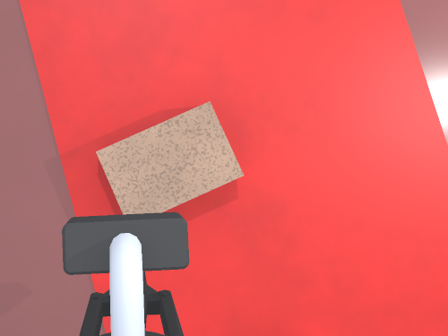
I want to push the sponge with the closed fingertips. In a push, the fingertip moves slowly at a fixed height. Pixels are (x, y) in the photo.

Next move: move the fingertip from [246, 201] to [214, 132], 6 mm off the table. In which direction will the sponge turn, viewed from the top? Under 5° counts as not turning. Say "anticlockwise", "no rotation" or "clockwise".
anticlockwise
